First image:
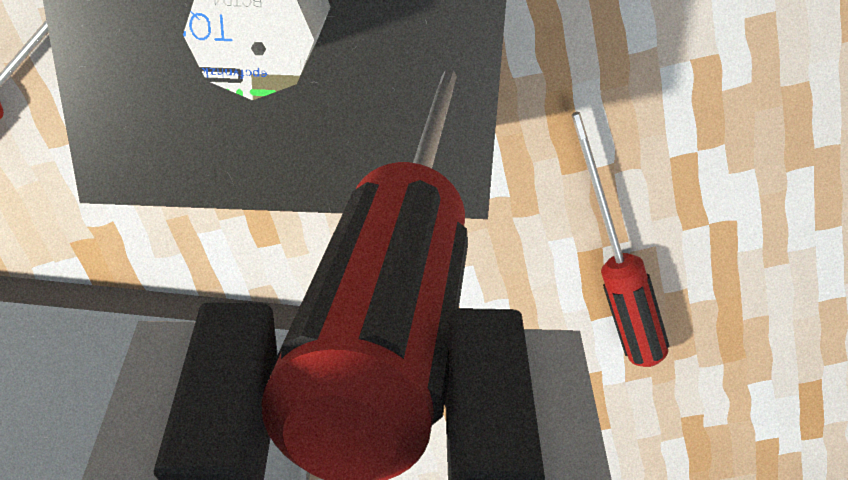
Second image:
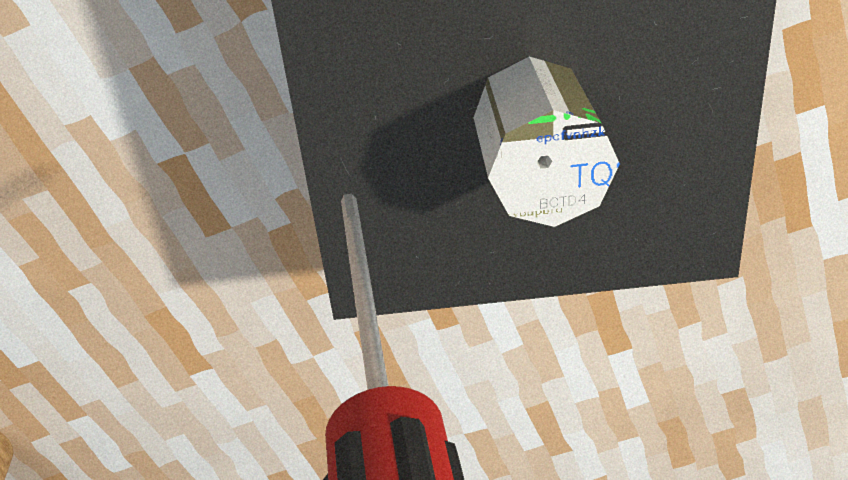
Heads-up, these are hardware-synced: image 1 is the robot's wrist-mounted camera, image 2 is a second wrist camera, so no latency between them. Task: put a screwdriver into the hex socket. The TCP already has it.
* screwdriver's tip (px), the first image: [449, 75]
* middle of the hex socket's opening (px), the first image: [258, 48]
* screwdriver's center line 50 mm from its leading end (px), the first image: [422, 165]
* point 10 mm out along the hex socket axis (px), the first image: [249, 61]
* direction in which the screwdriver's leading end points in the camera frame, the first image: [0.12, -0.47, 0.87]
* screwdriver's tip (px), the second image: [348, 199]
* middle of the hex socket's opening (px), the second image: [544, 162]
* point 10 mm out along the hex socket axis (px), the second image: [552, 183]
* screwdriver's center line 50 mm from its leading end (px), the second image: [371, 347]
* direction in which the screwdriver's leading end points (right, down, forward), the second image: [-0.15, -0.52, 0.84]
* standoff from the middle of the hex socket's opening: 1.0 cm
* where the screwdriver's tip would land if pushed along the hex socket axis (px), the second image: [349, 177]
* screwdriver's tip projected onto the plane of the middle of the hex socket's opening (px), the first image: [448, 62]

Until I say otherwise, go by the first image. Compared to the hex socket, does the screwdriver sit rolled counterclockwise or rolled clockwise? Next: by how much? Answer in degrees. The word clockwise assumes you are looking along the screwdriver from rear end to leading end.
0°

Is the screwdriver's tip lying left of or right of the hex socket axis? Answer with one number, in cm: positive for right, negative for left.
4.2

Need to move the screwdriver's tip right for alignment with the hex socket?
no

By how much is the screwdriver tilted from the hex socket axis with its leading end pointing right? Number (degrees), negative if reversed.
6

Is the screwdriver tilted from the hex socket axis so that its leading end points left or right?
right

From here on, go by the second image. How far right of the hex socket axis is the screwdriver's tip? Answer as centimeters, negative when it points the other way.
-4.4
